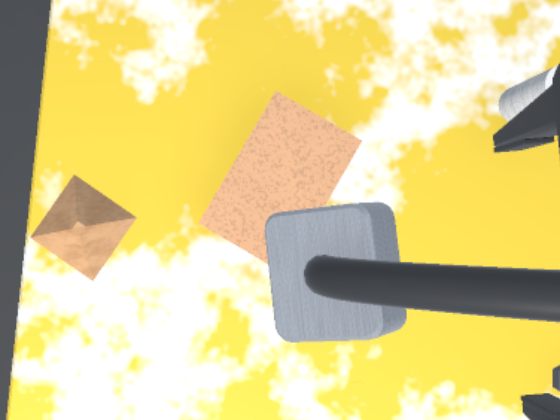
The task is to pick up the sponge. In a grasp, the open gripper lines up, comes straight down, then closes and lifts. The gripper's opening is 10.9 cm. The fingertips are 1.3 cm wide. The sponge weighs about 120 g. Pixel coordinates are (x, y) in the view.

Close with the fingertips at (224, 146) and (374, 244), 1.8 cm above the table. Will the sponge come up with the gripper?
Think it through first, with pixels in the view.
Way in: clear.
The fingers overlap it by 0.8 cm from their tips.
Width at the pads: 5.9 cm
Once gripped, the pads press on it head-on.
Weight: about 120 g
Center of mass: (279, 182), 0.0 cm horizontally from the middle of where it's gripped
The pads can hold that.
Answer: Yes
